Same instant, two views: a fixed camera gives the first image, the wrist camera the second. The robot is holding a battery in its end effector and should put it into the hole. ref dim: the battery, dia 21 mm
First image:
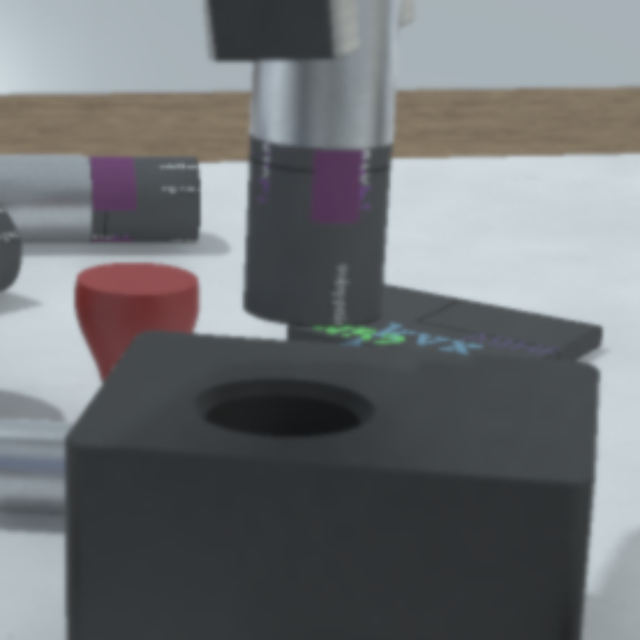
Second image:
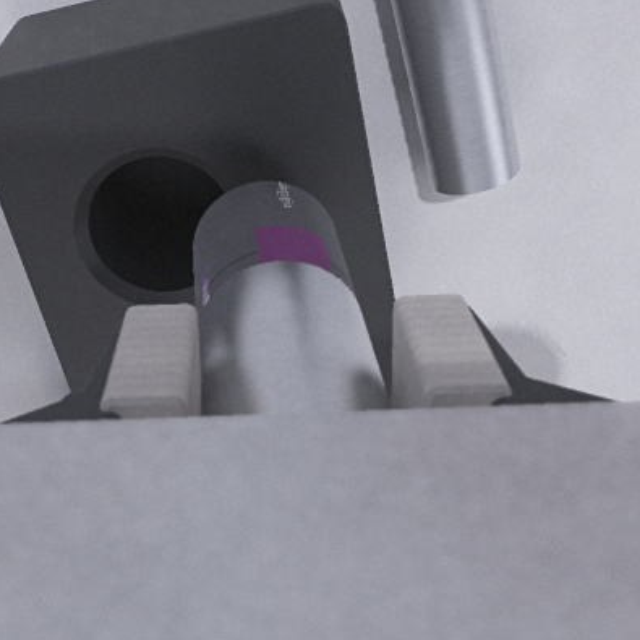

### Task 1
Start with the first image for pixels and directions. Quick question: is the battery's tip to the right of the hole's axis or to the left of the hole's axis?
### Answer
Right
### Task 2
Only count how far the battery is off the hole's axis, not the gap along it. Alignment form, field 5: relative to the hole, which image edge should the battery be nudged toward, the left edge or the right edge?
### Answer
Left edge
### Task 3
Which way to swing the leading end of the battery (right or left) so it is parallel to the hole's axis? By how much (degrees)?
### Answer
1° right
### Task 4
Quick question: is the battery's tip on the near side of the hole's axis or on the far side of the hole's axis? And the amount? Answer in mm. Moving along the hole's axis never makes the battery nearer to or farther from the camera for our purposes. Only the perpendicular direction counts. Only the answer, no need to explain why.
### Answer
16 mm to the far side
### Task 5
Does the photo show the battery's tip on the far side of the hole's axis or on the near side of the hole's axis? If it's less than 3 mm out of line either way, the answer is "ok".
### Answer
Far side
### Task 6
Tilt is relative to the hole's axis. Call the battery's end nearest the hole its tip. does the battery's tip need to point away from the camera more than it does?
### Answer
yes
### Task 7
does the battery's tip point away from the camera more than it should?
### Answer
no
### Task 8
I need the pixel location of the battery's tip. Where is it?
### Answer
(312, 312)
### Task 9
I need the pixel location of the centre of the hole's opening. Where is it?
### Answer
(283, 406)
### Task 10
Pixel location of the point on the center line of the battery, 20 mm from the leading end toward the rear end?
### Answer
(319, 180)
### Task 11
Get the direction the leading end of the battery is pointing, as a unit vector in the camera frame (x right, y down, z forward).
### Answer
[-0.06, 0.94, 0.32]
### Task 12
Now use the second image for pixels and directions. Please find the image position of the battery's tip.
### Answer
(265, 248)
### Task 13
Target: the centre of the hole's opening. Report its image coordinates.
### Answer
(160, 231)
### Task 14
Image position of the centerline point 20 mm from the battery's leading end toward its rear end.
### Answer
(276, 312)
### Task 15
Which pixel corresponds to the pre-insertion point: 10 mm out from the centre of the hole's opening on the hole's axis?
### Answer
(156, 260)
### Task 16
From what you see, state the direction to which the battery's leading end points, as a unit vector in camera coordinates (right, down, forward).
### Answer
[-0.06, -0.54, 0.84]
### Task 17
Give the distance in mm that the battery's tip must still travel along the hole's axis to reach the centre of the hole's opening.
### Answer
10 mm
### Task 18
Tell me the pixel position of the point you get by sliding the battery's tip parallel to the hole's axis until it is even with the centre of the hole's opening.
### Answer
(264, 220)
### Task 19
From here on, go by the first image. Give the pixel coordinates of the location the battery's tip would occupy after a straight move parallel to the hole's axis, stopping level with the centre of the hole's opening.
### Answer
(309, 375)
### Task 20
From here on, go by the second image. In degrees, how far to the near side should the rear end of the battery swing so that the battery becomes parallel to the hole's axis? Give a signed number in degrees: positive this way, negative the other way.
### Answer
-1
